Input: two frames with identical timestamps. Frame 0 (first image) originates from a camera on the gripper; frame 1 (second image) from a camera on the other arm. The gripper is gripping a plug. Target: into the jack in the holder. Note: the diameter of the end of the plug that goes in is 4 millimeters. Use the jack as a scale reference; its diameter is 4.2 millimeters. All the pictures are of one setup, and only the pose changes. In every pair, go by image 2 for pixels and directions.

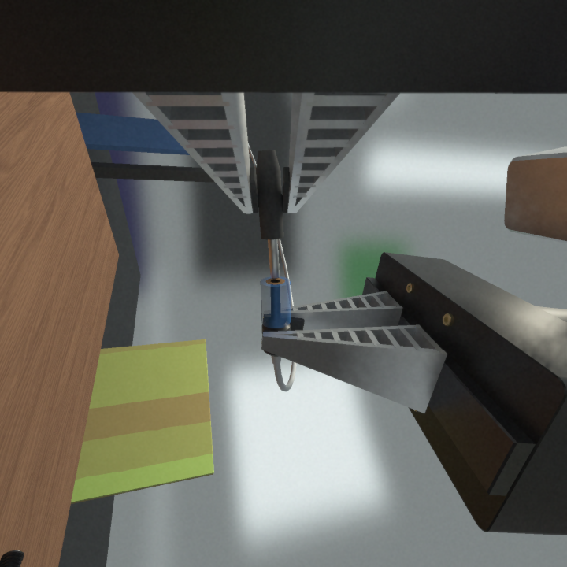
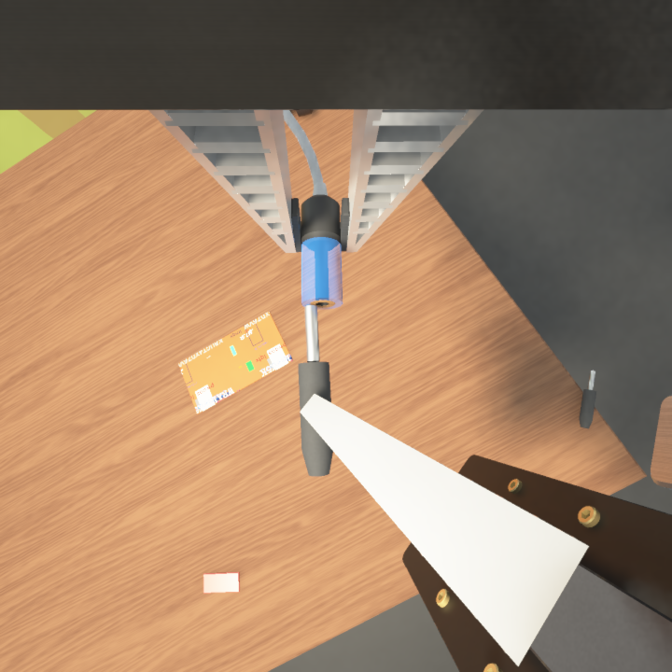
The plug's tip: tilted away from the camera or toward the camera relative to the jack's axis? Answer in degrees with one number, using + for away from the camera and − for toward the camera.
-3
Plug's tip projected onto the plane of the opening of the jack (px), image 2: (310,304)
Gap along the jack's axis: 0.2 mm

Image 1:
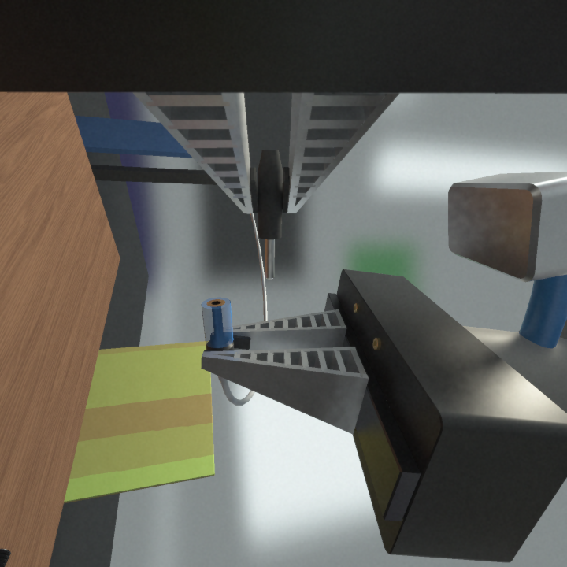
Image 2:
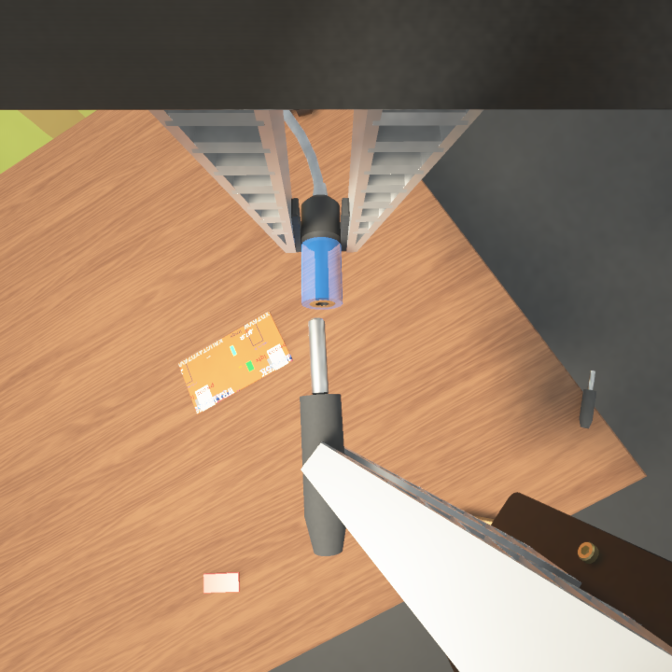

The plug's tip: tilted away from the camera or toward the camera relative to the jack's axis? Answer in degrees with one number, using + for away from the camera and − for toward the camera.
1

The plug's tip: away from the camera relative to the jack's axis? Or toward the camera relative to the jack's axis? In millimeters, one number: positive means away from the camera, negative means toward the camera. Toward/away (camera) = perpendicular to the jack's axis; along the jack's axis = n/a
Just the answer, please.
-23.7
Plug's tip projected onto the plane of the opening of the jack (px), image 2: (315,276)
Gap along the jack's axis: 10.8 mm

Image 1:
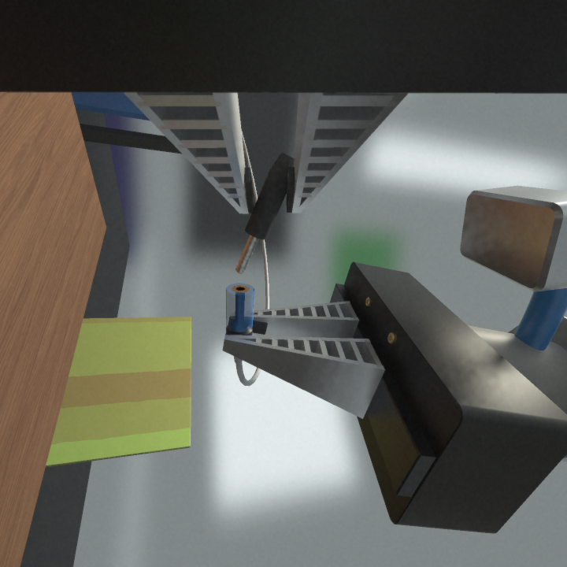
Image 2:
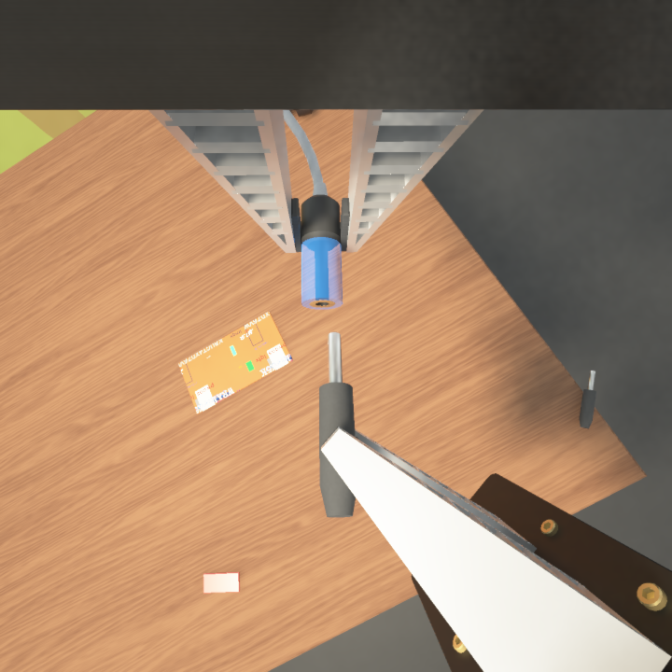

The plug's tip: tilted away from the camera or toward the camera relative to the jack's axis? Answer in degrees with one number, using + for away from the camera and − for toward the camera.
20

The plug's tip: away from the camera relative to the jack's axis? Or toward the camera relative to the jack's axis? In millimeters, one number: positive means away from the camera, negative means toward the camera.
0.5
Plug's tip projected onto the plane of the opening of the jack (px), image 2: (333,304)
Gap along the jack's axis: 9.5 mm

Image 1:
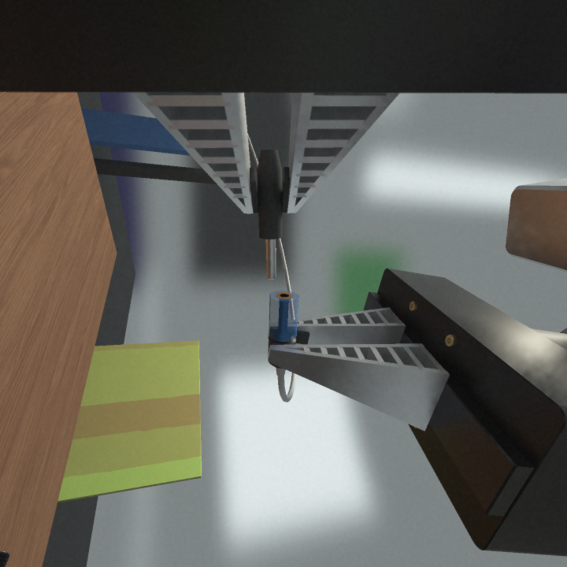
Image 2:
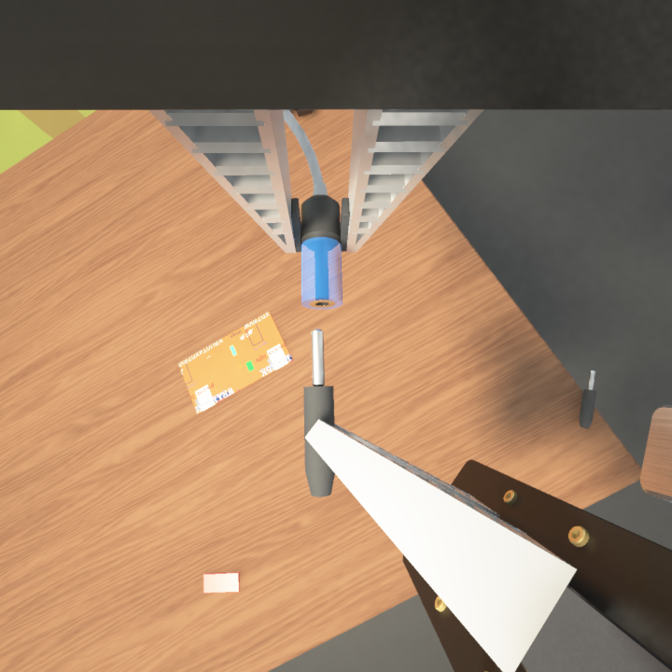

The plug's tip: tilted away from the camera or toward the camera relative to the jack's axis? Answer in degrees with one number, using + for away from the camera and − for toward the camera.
-3

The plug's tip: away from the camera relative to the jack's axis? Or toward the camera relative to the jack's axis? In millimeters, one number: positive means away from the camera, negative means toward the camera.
5.7
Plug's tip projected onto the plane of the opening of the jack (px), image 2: (316,309)
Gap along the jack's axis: 6.9 mm
